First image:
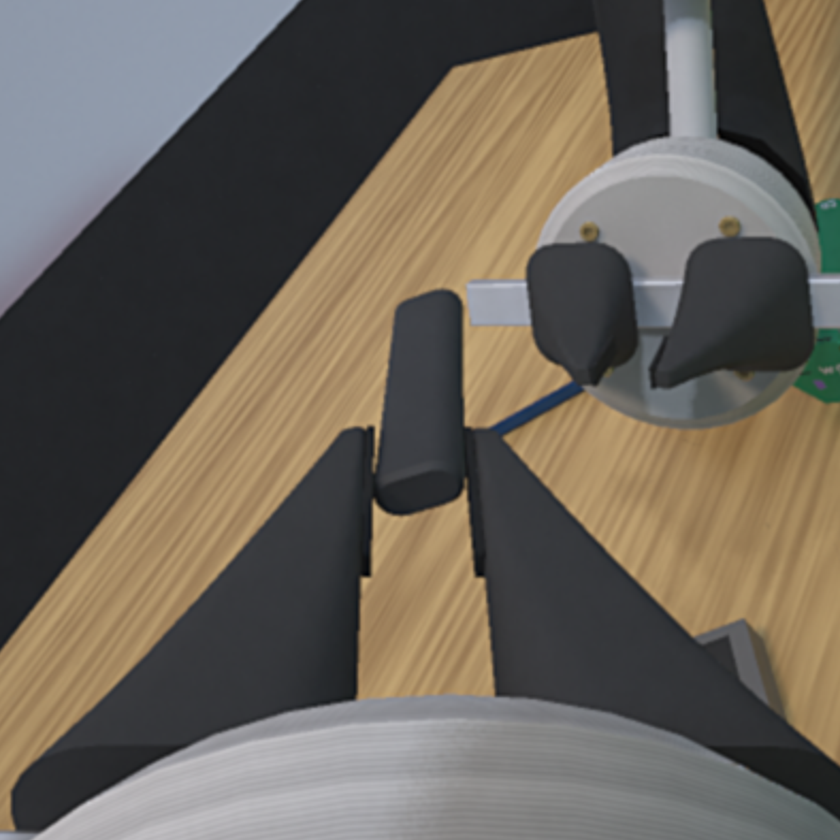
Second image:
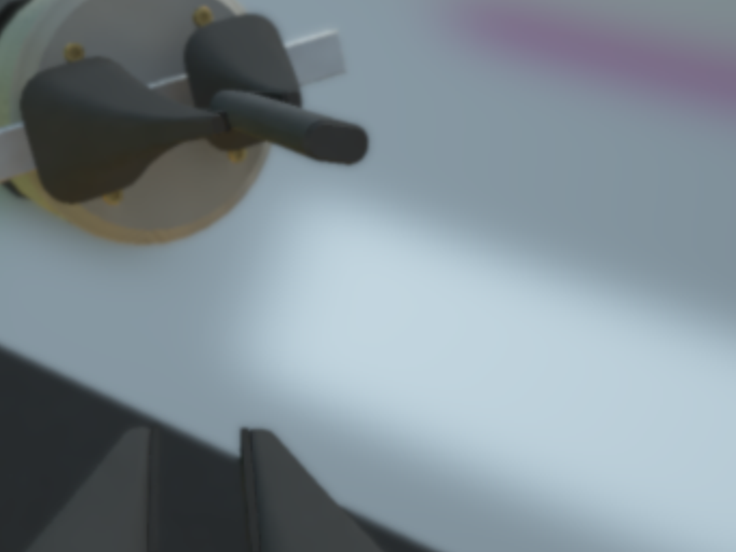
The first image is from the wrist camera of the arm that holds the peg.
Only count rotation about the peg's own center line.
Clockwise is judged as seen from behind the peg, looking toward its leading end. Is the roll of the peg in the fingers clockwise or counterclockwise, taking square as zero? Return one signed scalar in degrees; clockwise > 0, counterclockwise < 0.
-24
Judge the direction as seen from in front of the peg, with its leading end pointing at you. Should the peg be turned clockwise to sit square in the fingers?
No
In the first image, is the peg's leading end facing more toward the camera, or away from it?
Away
